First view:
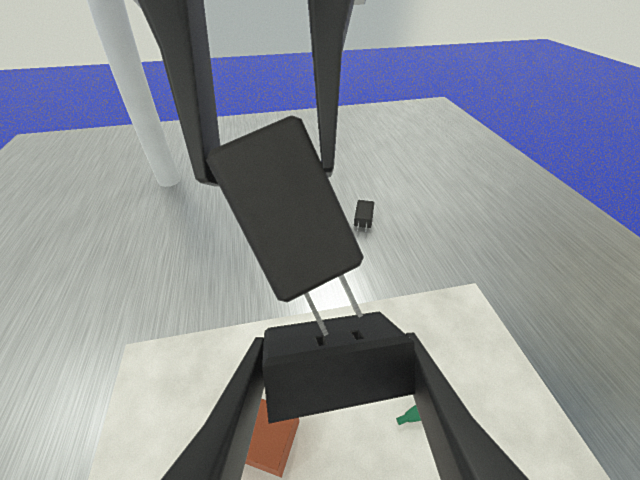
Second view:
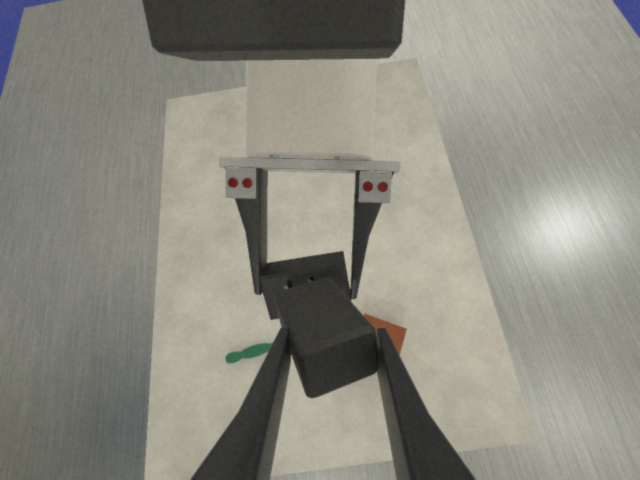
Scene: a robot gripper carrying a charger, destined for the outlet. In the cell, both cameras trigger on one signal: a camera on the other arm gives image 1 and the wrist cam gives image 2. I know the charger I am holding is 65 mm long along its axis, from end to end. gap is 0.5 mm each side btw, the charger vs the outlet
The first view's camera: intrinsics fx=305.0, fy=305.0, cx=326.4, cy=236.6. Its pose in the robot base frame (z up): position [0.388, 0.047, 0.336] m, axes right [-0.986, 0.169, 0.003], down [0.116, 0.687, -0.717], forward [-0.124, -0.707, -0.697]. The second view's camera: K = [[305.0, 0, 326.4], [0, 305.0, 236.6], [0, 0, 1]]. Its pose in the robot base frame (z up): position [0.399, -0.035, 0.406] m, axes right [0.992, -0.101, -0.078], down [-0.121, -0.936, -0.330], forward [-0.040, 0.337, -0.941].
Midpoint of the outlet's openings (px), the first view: (339,337)
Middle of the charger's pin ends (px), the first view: (342,323)
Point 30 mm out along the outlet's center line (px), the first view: (331,250)
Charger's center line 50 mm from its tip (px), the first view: (276,185)
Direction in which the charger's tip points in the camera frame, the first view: [0.42, 0.90, 0.15]
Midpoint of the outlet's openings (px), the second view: (301,284)
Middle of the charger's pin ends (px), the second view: (297,287)
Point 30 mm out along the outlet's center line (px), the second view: (295,316)
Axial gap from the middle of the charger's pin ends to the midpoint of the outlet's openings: 5.3 mm
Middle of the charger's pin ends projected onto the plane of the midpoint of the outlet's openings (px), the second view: (298,282)
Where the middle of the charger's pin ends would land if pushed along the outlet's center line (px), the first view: (343,338)
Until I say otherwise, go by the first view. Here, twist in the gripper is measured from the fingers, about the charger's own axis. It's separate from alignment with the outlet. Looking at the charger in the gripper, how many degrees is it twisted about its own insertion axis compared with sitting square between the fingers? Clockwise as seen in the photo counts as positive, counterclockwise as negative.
-8.9°
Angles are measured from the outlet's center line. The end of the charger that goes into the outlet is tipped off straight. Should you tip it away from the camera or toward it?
toward
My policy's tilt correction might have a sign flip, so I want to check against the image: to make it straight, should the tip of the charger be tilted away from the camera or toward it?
The tip should be tilted toward the camera.
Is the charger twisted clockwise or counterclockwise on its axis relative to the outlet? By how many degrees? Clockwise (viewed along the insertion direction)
Clockwise, 1.4 degrees
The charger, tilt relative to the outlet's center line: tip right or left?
Right
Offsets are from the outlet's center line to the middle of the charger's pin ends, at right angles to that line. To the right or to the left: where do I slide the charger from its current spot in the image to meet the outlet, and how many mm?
To the left, 1.4 mm
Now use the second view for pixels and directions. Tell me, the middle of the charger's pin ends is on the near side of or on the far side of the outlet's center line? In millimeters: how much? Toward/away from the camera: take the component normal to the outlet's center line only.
Near side, 0.9 mm
